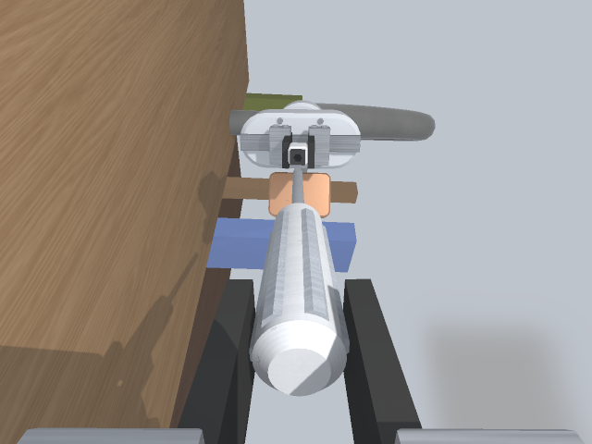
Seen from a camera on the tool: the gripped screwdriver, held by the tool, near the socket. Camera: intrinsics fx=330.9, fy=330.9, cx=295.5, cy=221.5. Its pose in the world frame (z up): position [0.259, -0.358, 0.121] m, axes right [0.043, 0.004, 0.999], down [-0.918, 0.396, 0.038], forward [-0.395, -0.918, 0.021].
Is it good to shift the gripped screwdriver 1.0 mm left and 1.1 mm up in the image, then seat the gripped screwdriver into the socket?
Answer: Yes. It's already straight, so go ahead.
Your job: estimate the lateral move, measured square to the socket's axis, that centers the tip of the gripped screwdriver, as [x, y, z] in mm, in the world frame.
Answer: [1.1, 0.0, -1.0]
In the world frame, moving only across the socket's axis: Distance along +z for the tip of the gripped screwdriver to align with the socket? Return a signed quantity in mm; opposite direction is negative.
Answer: -1.0
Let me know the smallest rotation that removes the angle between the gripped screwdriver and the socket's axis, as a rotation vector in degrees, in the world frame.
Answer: [-2, 0, 2]
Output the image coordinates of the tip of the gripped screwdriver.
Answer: (297, 171)
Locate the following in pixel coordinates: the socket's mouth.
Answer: (297, 158)
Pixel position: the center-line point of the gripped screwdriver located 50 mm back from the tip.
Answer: (297, 197)
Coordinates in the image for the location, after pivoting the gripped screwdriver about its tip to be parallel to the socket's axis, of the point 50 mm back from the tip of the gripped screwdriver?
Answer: (294, 200)
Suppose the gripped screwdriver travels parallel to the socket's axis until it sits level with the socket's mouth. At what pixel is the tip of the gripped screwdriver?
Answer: (299, 160)
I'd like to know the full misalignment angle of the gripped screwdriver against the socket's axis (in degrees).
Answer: 2 deg
